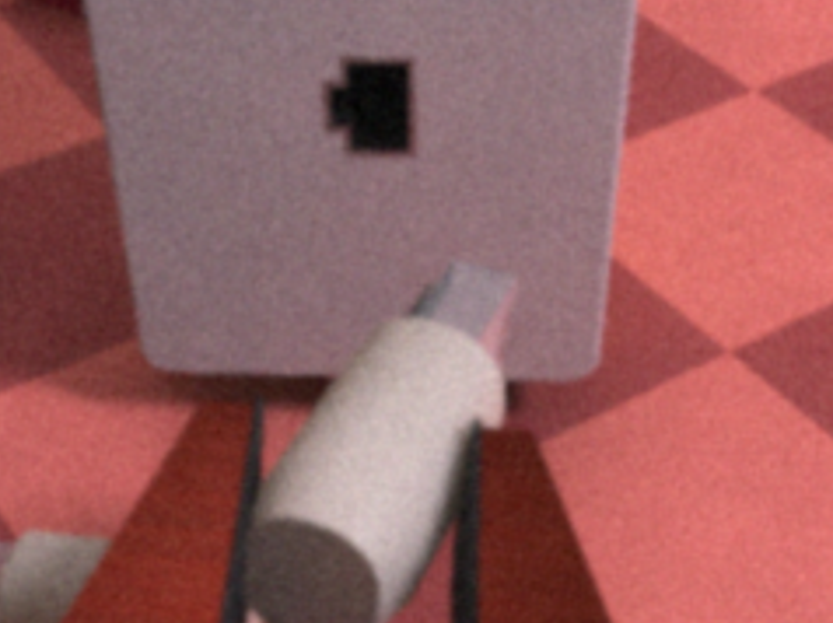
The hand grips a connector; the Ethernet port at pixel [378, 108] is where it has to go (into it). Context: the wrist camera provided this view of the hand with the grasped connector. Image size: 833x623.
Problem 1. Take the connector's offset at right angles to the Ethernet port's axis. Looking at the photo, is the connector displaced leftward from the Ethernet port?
No
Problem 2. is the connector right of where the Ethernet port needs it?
yes
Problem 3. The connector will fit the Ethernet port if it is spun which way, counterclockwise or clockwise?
counterclockwise
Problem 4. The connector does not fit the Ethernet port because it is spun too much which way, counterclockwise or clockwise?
clockwise
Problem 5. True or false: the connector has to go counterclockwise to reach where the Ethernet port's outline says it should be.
True.
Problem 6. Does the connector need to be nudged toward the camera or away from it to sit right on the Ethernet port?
Away from it
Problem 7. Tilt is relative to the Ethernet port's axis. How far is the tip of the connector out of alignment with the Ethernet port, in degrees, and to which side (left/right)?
18 degrees, right
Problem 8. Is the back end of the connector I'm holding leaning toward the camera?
Yes.
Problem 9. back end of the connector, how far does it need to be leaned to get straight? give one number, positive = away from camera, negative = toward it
+8°
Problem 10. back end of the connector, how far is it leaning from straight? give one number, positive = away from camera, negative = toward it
-8°
